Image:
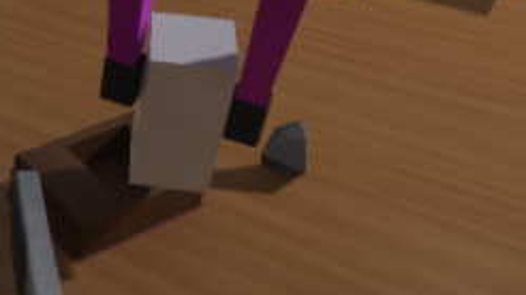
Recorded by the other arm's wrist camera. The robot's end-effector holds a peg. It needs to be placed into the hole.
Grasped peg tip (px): [167, 161]
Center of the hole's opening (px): [120, 156]
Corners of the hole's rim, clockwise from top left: [65, 146], [126, 123], [177, 166], [114, 193]
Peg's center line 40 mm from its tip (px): [190, 53]
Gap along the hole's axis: 0.0098 m
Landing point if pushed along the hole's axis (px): [162, 186]
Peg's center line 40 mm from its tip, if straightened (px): [191, 47]

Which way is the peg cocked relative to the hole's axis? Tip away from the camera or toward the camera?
Away

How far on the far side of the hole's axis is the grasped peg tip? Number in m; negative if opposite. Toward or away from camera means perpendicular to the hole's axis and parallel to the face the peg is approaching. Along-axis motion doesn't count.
-0.0102

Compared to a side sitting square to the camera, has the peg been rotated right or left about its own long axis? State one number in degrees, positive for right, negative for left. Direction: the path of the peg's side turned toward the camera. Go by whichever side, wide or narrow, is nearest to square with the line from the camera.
8

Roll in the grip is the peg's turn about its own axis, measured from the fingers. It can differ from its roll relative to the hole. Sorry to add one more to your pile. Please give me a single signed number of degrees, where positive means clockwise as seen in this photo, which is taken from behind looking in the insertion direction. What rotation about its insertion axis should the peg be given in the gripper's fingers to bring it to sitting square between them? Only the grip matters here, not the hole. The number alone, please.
18

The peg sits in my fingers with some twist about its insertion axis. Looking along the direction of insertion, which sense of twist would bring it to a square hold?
Clockwise
